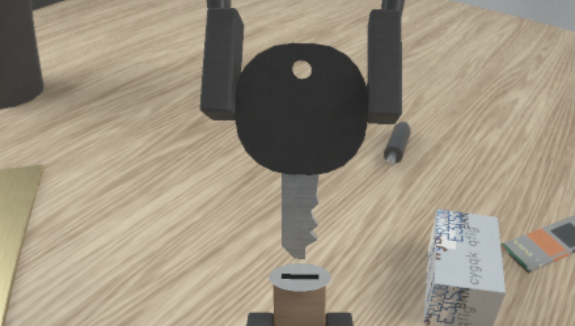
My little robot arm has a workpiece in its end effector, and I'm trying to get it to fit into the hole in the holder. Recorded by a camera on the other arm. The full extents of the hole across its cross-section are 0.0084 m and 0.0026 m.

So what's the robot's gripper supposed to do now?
Turn the workpiece 2 deg counterclockwise, as seen from its back end. Then push it straight in.
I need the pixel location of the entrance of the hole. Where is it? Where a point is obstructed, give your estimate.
(299, 276)
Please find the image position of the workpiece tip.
(299, 256)
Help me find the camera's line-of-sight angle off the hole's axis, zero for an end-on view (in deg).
63
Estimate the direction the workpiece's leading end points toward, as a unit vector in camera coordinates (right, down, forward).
[-0.01, 0.96, 0.28]
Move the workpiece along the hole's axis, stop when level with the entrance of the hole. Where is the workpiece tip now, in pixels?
(299, 277)
